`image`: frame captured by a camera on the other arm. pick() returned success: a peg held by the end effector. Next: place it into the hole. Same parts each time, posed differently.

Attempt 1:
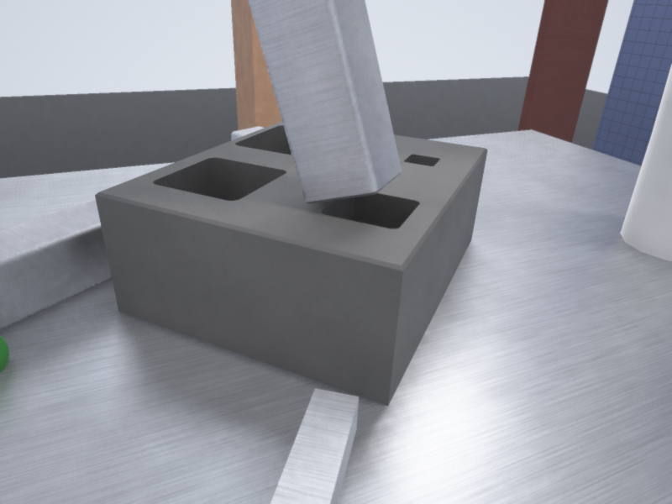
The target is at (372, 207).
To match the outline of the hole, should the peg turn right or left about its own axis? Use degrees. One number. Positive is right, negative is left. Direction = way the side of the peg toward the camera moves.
0

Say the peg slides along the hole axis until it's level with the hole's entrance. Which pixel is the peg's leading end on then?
(354, 203)

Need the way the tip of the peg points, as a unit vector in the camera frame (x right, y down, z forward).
[0.25, 0.92, 0.31]

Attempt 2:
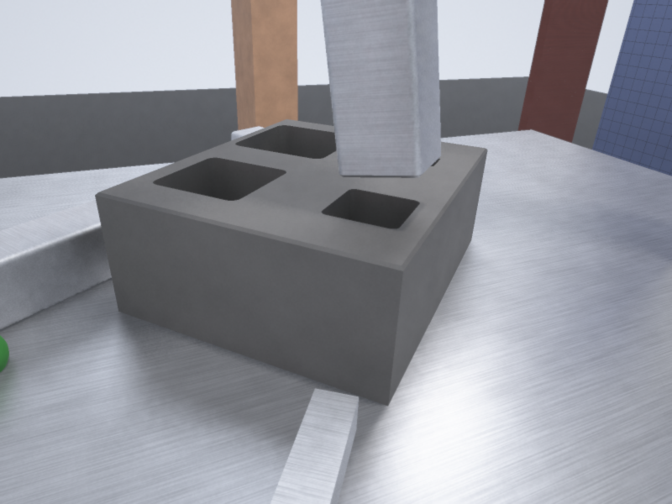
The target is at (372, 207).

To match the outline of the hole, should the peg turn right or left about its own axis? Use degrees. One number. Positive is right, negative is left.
0

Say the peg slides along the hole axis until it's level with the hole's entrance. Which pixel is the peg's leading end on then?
(387, 210)

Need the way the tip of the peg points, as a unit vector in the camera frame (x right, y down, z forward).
[0.11, 0.92, 0.39]

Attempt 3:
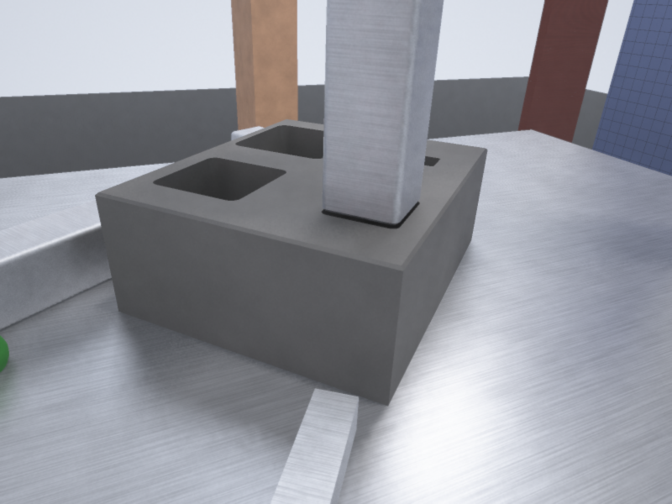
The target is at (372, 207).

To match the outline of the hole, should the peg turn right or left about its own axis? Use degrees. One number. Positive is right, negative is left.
0

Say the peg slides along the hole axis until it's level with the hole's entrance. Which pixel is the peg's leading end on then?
(372, 207)

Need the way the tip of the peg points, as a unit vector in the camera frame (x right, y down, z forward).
[-0.03, 0.88, 0.47]

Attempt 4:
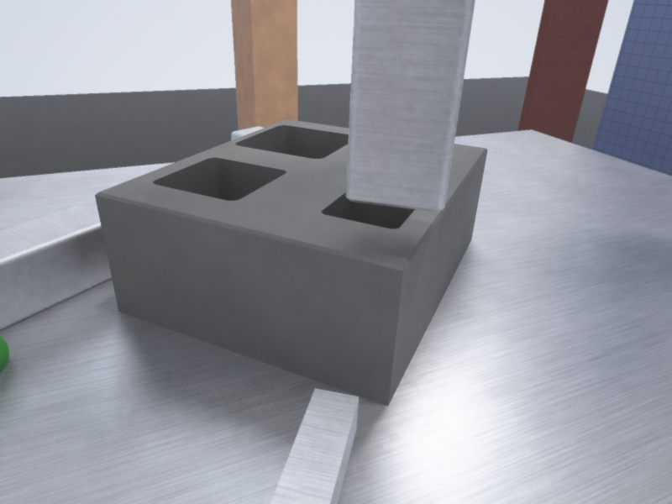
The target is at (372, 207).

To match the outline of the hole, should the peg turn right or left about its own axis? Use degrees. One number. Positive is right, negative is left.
-11

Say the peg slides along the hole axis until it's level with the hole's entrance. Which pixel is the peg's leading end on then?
(394, 235)

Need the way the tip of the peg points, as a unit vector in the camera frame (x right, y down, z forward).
[-0.03, 0.88, 0.47]

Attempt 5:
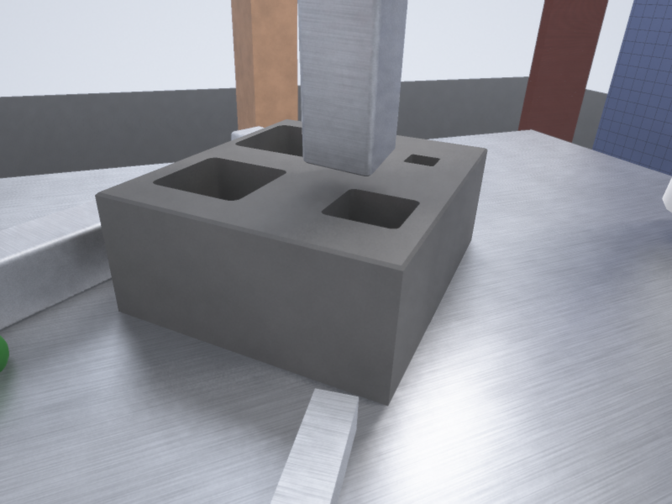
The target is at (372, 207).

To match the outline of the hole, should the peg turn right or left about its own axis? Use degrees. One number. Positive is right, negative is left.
+1

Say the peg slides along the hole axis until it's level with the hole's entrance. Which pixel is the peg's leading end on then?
(348, 184)

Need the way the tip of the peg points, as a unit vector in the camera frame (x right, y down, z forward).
[-0.01, 0.80, 0.60]

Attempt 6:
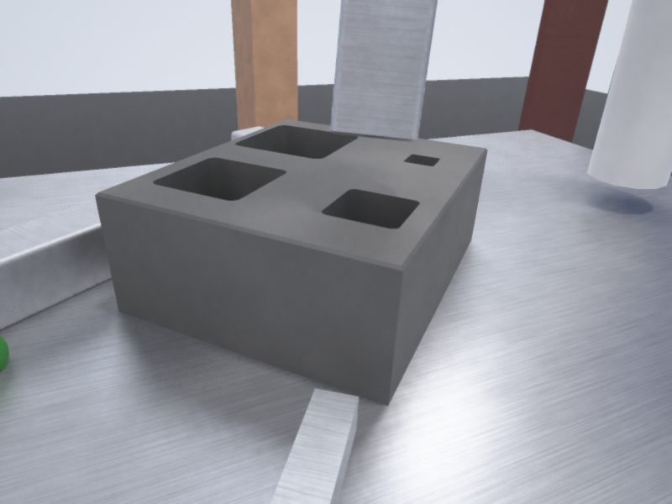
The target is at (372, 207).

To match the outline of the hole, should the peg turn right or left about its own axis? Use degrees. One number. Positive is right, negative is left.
-19

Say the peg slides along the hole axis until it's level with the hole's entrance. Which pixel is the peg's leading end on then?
(369, 202)

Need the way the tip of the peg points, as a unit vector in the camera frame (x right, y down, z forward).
[-0.09, 0.94, 0.34]

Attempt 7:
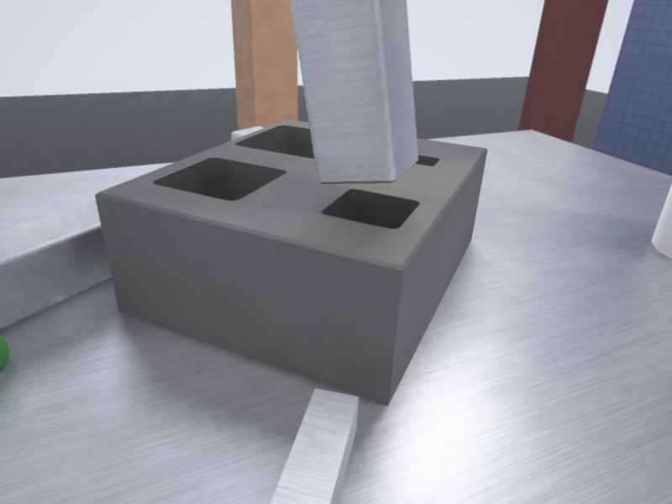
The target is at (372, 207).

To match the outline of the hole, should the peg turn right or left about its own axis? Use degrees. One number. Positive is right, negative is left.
0

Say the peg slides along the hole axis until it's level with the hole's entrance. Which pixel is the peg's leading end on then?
(367, 206)

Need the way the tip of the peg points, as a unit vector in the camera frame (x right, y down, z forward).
[0.13, 0.92, 0.38]

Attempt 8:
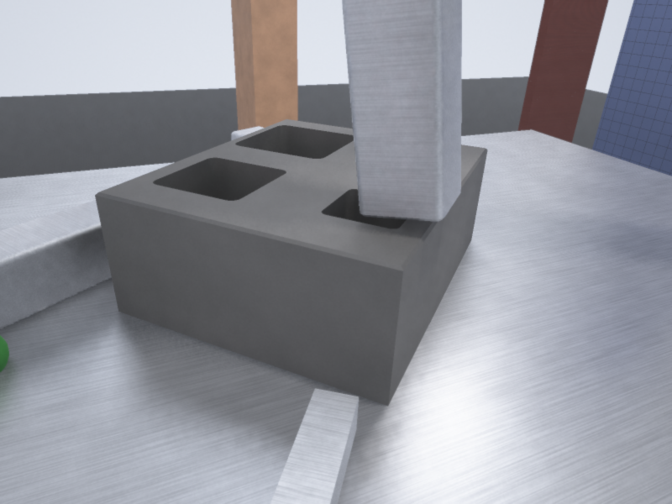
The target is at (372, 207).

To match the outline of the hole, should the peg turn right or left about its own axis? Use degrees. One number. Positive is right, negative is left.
0

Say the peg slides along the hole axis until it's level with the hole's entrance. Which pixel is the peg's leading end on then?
(410, 217)

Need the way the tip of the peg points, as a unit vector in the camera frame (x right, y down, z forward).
[0.10, 0.90, 0.42]
